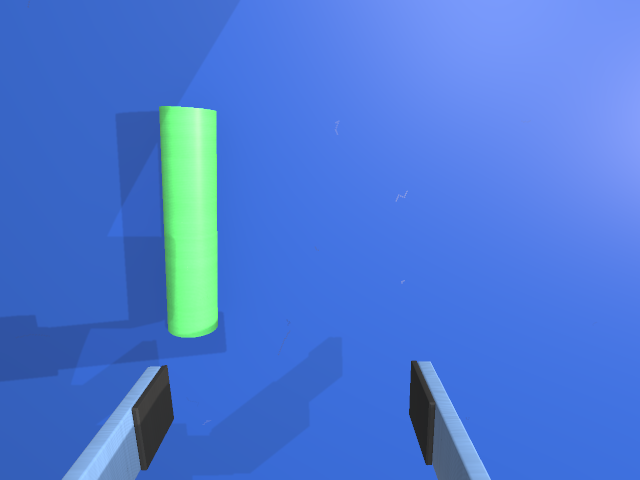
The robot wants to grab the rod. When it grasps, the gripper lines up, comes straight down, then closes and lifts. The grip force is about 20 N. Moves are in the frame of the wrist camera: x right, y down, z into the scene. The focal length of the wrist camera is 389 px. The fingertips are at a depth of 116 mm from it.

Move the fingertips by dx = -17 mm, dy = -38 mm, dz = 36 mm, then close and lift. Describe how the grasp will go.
It's held firmly, and lifts cleanly.

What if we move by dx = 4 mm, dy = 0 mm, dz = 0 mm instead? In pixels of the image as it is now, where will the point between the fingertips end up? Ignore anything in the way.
[302, 389]

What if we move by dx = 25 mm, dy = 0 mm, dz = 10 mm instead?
[370, 376]

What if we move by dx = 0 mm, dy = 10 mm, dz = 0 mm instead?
[290, 422]
